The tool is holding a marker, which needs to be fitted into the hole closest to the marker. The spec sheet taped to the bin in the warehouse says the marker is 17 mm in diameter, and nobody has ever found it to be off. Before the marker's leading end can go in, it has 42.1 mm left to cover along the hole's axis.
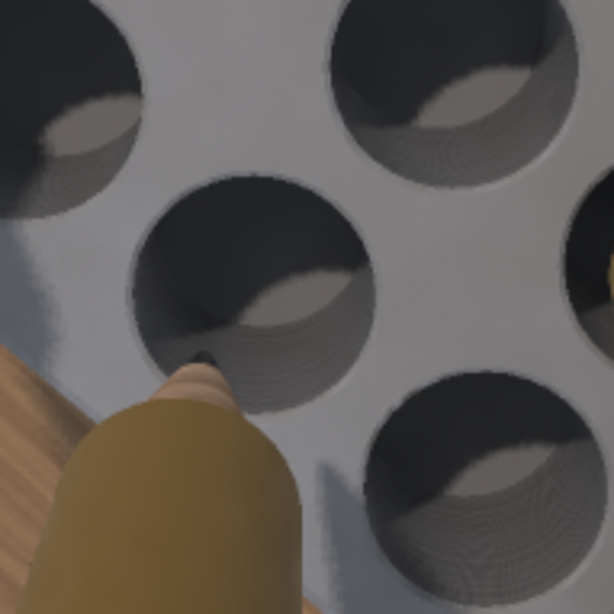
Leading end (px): [204, 360]
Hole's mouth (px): [253, 297]
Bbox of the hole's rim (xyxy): [132, 177, 376, 415]
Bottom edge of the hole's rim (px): [253, 416]
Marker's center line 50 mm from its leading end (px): [166, 586]
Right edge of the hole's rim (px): [376, 299]
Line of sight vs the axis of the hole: 15°
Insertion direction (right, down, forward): [0.06, -0.11, 0.99]
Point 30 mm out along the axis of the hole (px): [245, 383]
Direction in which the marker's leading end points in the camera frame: [0.06, -0.11, 0.99]
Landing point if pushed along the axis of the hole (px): [223, 243]
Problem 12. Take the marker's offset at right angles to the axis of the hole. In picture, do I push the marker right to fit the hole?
Yes
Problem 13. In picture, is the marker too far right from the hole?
No
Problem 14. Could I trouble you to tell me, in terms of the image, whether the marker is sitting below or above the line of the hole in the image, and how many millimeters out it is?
Above, 5.6 mm
